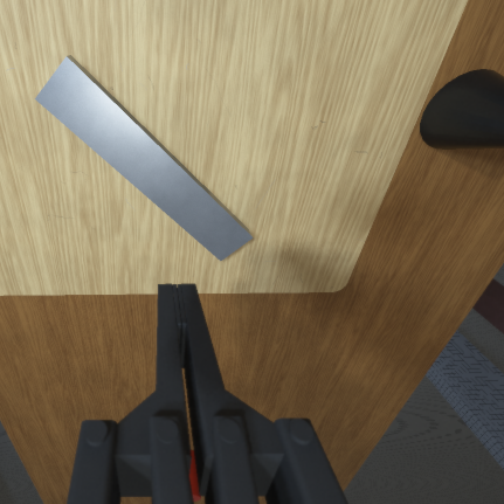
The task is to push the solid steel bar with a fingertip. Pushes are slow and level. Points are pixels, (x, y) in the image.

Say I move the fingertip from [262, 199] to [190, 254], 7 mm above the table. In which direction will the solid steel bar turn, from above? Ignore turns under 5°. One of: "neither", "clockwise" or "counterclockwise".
clockwise
